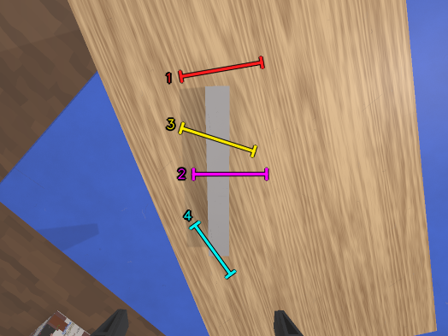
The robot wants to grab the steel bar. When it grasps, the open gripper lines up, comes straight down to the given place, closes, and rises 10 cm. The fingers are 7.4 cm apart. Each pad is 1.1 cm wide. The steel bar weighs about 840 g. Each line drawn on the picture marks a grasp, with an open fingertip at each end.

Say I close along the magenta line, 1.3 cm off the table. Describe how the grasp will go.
It's held firmly, and lifts cleanly.
